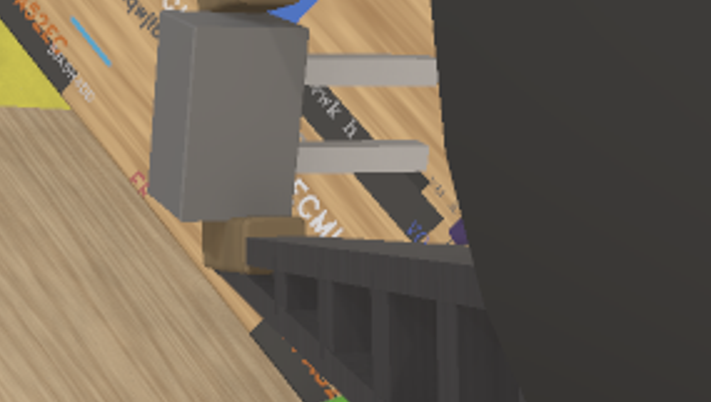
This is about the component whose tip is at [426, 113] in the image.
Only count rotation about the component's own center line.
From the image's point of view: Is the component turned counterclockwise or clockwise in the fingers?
Clockwise

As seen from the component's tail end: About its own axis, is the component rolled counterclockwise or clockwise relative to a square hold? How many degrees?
Clockwise, 15.4 deg

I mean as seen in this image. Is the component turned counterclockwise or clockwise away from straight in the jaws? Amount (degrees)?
Clockwise, 15.4 deg

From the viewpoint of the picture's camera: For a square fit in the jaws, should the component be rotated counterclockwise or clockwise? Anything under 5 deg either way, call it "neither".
Counterclockwise
